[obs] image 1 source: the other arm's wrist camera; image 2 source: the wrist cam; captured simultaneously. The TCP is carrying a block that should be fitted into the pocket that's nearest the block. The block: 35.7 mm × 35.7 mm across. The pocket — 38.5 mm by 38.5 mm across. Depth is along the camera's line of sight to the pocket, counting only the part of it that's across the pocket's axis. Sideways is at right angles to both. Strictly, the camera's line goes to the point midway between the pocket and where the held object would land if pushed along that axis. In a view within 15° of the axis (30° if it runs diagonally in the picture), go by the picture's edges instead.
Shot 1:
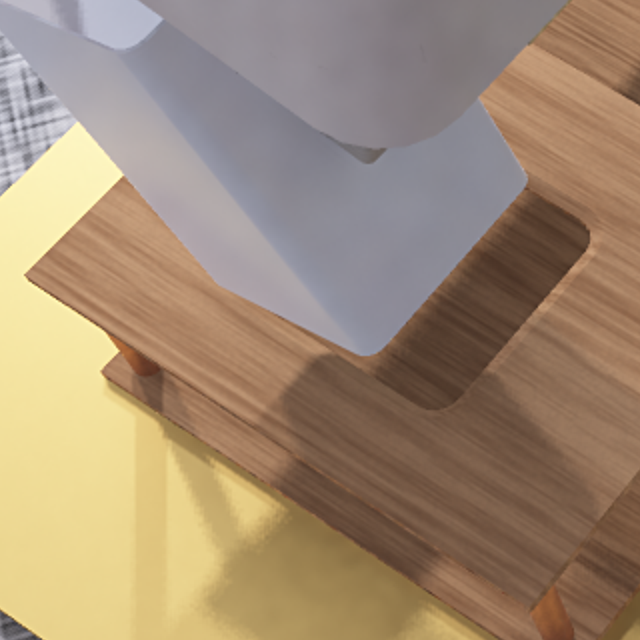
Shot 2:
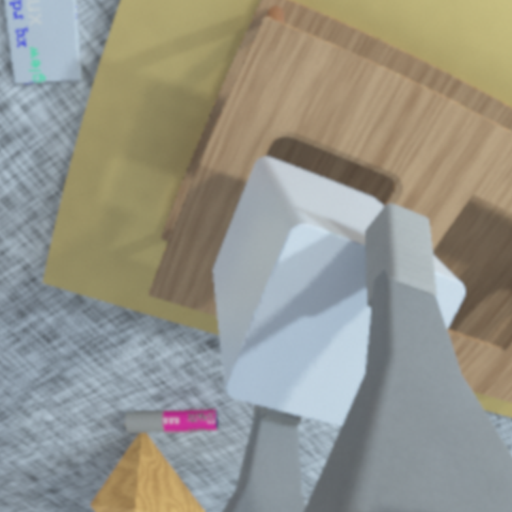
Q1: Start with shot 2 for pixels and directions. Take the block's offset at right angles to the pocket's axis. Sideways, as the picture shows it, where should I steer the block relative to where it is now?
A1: Further right
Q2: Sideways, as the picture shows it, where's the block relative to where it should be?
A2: Too far left
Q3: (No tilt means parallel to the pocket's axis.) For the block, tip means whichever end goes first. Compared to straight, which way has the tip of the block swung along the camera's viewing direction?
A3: Away from the camera
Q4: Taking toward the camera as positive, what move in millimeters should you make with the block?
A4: -2.7 mm
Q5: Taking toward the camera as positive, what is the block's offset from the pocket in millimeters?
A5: 2.7 mm
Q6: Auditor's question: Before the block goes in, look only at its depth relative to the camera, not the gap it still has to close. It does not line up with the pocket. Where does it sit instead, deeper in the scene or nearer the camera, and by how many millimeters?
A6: Nearer the camera, 2.7 mm
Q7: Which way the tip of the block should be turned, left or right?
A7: It should be turned to the right.
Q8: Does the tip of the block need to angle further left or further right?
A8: Further right
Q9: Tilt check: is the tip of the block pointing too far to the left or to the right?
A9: left
